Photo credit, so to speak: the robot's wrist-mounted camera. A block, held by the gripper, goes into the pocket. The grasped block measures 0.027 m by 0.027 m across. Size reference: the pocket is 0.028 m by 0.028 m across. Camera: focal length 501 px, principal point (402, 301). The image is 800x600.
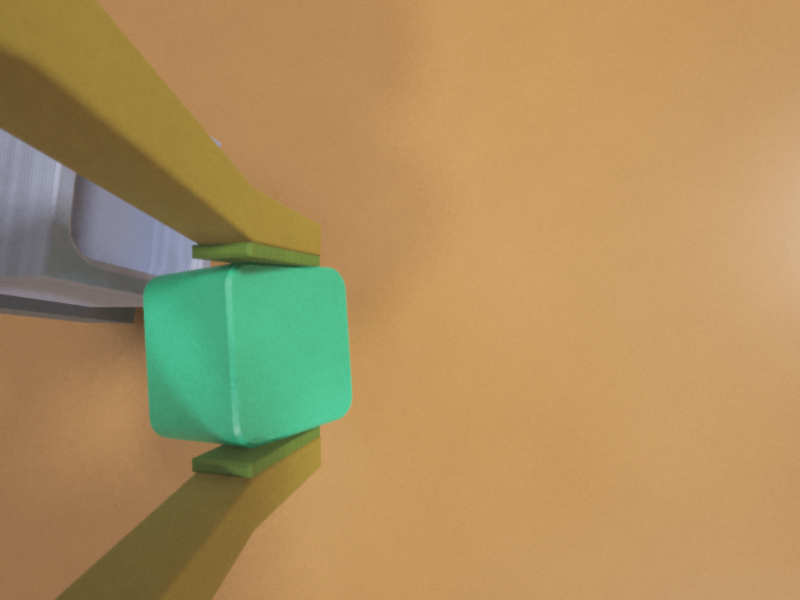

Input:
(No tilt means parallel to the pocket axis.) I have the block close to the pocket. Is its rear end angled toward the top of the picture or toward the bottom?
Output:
Top
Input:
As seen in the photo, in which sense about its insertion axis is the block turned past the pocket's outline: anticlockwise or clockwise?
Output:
anticlockwise
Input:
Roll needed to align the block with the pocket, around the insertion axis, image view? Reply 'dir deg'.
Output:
cw 8
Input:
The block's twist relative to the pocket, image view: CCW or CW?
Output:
CCW
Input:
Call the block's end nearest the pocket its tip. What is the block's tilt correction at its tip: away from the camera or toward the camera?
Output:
The tip needs 16° toward the camera.
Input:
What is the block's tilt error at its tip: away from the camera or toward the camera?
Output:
The tip is off by 16° away from the camera.
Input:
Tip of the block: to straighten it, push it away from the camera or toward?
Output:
Toward
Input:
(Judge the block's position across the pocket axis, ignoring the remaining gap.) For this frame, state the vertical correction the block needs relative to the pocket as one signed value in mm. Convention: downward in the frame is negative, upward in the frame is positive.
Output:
+28.5 mm
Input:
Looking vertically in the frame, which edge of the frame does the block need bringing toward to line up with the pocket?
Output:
The top edge
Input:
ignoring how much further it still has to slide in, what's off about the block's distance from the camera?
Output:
it's too far
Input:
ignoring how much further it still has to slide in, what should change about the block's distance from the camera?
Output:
make it closer
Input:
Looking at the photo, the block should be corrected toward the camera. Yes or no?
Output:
Yes
